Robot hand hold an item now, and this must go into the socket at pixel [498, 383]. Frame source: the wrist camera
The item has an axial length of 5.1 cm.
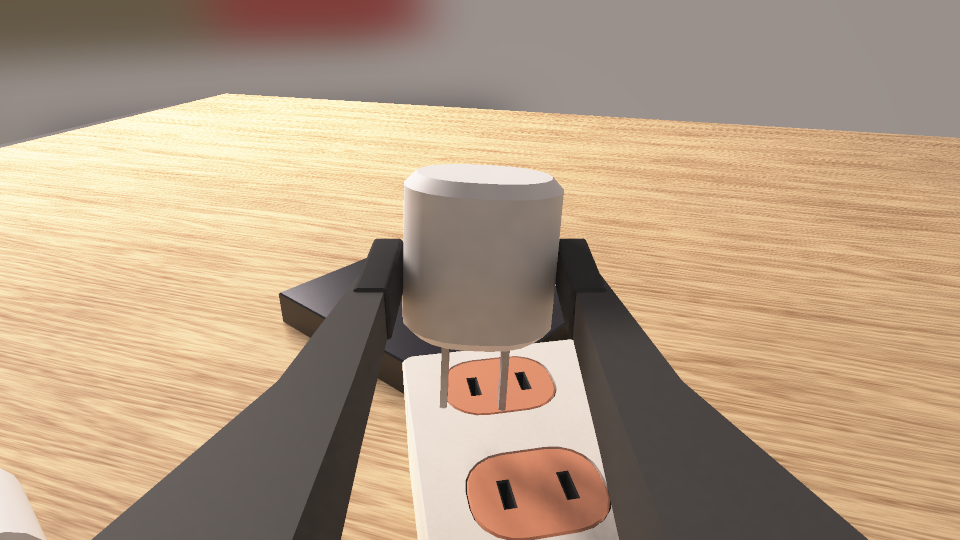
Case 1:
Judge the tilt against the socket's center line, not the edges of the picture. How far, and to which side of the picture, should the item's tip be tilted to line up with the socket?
3° to the right
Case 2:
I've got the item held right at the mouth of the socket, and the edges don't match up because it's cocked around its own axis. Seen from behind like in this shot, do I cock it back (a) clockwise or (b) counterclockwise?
b
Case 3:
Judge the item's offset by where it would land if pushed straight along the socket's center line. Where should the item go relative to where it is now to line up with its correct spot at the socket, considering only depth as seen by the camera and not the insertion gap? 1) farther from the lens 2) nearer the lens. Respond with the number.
1
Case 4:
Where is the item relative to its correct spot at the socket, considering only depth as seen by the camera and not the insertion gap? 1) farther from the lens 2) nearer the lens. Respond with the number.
2
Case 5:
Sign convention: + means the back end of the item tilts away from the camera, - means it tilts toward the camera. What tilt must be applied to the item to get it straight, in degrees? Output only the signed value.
-7
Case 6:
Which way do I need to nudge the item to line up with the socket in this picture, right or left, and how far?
Right, 6 mm
